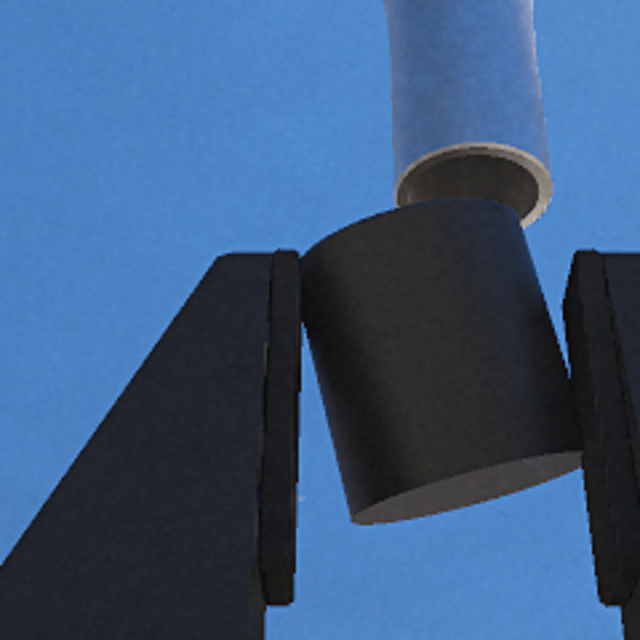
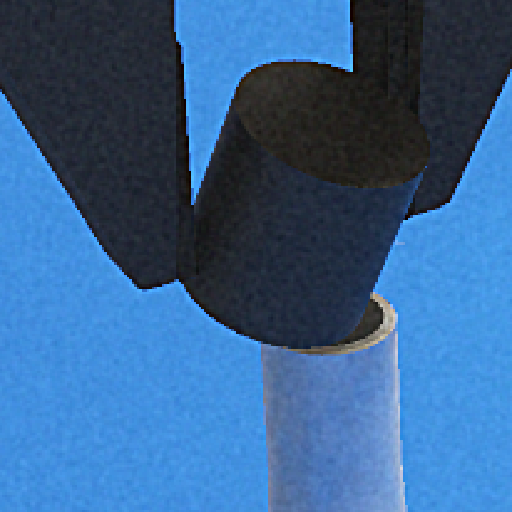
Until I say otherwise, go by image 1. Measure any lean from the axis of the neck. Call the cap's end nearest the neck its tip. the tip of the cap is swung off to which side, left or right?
left

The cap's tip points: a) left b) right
a

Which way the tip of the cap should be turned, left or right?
It should be turned to the right.

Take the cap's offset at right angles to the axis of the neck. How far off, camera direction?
0.7 mm too close to the camera.

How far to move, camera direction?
0.7 mm away from the camera.

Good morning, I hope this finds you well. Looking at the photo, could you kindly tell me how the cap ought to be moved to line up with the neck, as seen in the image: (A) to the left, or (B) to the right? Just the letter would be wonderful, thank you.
B

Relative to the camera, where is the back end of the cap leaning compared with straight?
Away from the camera

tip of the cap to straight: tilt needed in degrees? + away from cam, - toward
+18°
